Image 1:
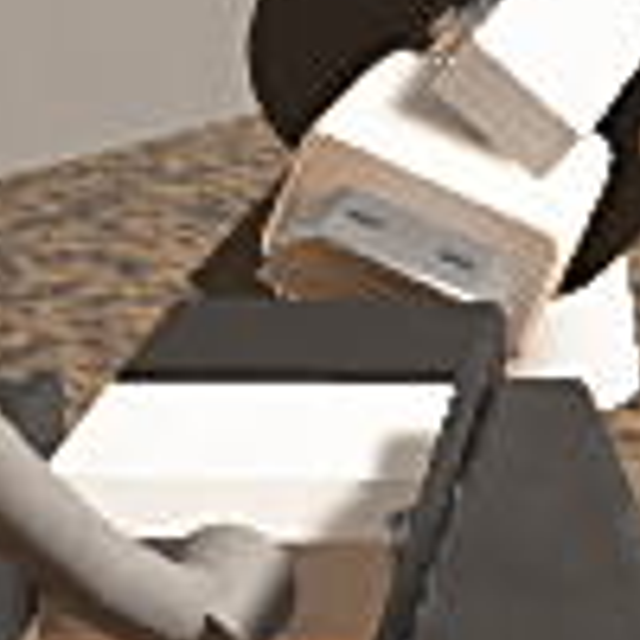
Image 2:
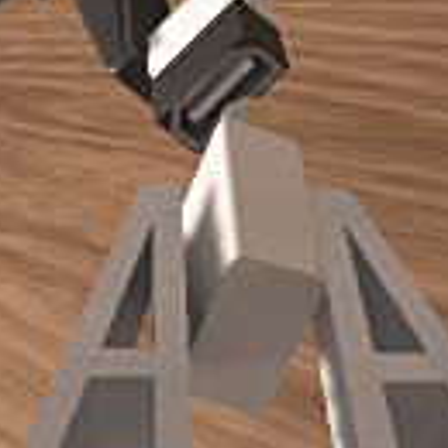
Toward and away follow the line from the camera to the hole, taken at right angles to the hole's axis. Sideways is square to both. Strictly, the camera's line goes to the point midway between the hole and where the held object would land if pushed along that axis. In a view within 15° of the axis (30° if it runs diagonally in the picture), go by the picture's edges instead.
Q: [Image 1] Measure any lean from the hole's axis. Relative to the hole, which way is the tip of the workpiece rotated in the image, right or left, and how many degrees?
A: Left, 3.1 degrees
